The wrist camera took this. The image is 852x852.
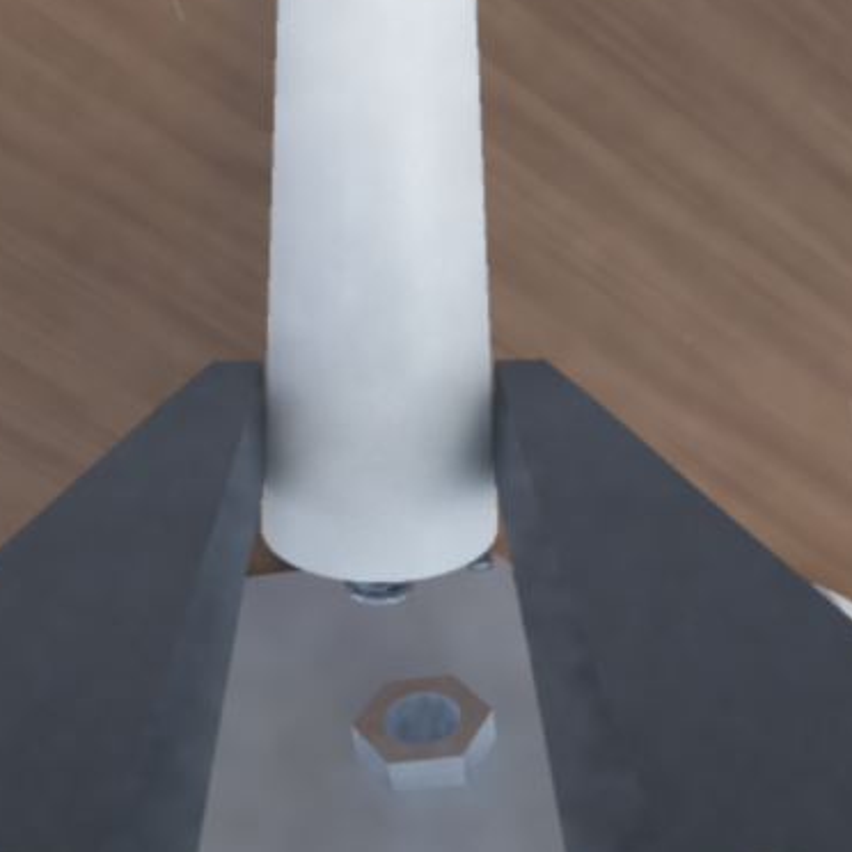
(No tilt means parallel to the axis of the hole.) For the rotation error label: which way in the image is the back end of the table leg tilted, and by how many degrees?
Right, 8°

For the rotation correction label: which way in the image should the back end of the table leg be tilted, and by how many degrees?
Left, 8°

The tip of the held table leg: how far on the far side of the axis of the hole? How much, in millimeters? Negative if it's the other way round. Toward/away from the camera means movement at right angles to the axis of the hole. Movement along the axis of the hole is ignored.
-1.9

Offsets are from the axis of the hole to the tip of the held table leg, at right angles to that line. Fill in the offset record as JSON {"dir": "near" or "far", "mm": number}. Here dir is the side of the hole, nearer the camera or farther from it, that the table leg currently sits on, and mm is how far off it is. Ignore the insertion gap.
{"dir": "near", "mm": 1.9}

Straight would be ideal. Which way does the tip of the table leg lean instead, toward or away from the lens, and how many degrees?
Toward the lens, 3°

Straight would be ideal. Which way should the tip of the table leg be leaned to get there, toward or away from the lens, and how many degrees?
Away from the lens, 3°

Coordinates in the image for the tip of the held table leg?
x=379, y=586

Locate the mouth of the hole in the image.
x=421, y=717

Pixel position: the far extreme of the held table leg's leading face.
x=377, y=569

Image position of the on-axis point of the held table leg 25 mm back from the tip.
x=378, y=421

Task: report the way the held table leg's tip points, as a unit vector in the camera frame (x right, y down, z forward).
[0.01, 0.93, 0.37]

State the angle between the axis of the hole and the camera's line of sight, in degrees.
50

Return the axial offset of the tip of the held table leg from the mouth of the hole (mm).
25.3

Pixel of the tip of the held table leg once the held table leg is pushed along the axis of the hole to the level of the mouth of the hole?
x=402, y=728

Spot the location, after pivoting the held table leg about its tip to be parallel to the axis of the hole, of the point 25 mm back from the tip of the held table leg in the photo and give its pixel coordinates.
x=354, y=427
